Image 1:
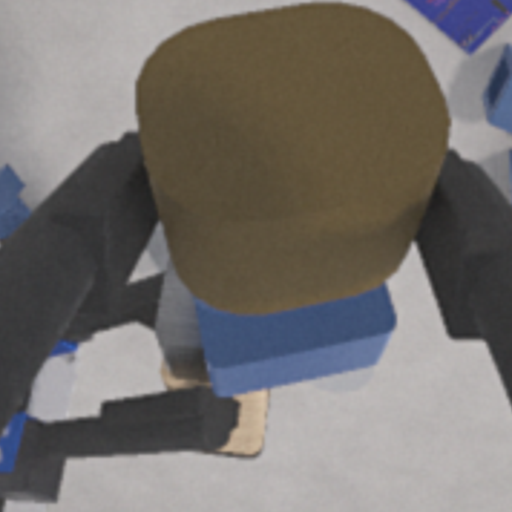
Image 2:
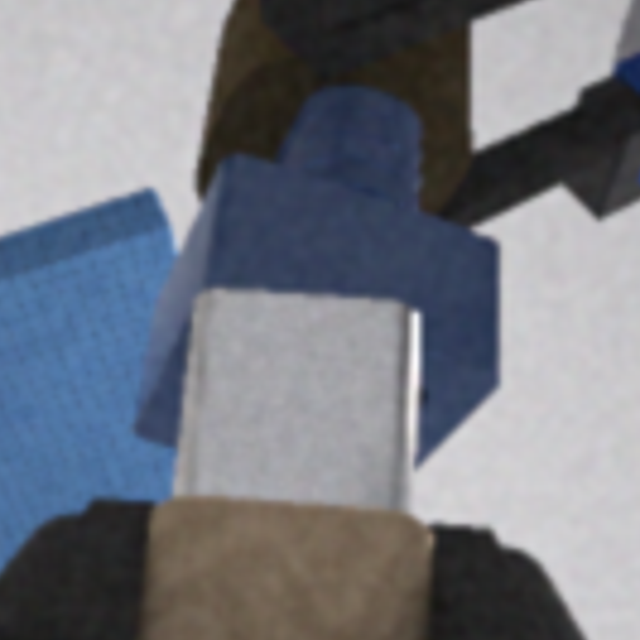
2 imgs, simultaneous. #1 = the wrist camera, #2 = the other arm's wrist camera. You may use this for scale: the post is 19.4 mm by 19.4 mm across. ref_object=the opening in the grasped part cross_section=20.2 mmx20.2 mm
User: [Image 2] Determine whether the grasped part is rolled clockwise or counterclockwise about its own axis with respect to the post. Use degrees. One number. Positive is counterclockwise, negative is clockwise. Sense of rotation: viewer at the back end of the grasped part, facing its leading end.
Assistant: 19
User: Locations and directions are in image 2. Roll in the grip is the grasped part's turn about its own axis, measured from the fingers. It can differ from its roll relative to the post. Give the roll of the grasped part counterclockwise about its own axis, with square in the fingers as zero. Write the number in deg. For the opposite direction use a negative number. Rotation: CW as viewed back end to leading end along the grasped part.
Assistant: 16
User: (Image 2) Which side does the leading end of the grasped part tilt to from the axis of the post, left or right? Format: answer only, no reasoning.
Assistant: left
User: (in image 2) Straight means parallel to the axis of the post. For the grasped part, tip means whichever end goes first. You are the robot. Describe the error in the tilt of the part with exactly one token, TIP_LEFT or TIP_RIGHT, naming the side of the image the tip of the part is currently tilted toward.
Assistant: TIP_LEFT
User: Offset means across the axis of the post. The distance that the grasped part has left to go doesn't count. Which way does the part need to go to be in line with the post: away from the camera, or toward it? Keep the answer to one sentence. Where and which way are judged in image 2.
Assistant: It needs to go toward the camera.
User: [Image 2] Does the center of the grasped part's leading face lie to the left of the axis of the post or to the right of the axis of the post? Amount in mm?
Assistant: 0.6 mm right
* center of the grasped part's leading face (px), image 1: [281, 303]
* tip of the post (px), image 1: [212, 299]
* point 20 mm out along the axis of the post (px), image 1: [205, 247]
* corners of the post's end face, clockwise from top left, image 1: [169, 249], [268, 258], [257, 352], [152, 341]
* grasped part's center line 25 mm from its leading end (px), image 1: [285, 240]
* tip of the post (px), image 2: [302, 357]
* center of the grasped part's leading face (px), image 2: [305, 409]
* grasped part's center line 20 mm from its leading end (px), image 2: [321, 258]
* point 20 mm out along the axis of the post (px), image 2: [310, 197]
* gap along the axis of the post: 2.5 mm
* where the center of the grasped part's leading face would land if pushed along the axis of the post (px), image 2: [304, 430]
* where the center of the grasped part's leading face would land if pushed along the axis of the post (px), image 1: [281, 309]
